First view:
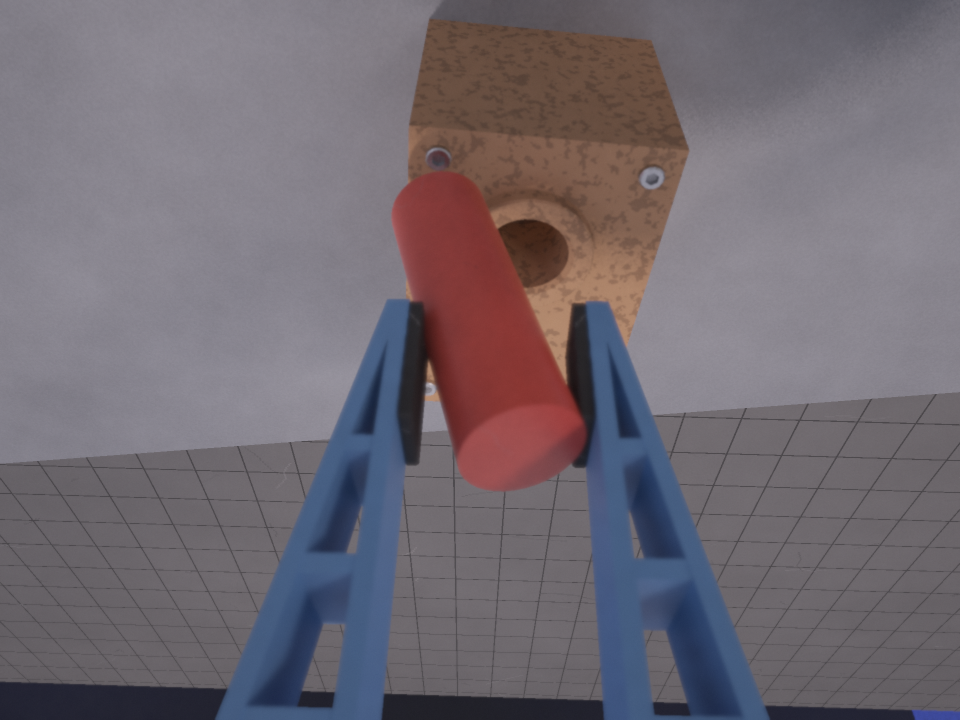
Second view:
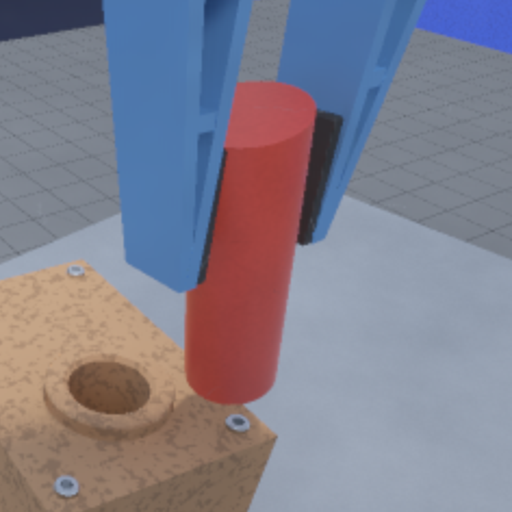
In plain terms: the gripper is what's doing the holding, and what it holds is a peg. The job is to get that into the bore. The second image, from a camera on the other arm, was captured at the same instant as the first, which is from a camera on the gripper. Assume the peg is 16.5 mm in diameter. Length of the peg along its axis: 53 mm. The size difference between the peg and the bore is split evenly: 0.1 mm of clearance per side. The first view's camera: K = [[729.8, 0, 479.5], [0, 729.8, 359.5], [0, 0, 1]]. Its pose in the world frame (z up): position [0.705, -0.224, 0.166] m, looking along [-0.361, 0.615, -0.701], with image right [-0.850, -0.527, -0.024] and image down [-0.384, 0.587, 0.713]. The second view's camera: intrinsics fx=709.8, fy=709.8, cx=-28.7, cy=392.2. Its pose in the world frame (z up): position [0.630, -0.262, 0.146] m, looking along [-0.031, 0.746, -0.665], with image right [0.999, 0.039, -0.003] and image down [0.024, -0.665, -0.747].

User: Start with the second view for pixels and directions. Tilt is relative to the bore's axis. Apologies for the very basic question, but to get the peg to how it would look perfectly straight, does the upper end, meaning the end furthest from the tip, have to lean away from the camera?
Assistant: Yes

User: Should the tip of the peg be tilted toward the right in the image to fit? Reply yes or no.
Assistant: no

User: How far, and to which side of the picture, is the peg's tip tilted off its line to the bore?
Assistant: 9° to the right

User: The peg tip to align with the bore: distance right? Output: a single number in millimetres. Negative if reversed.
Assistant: -21.8

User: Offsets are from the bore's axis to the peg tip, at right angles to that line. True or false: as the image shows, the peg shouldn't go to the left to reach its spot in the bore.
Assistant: False

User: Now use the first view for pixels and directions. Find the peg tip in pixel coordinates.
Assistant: (438, 213)

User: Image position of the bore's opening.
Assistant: (526, 258)

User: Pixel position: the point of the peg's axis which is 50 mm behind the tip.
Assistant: (515, 429)

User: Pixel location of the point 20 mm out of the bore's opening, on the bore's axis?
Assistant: (528, 327)

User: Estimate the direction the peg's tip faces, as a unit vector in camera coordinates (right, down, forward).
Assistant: [-0.23, -0.69, 0.69]

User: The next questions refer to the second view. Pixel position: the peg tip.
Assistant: (229, 371)

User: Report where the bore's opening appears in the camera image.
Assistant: (109, 382)

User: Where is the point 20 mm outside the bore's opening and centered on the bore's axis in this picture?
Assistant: (123, 301)

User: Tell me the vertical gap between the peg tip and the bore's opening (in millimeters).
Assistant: 7.3 mm

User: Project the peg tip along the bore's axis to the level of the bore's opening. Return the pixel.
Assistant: (221, 399)

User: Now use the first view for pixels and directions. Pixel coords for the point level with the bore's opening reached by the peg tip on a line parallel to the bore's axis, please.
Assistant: (441, 190)

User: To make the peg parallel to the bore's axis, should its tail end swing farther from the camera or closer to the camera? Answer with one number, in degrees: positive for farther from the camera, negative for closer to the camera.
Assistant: 1

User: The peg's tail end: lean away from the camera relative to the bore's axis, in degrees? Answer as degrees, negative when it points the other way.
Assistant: -1
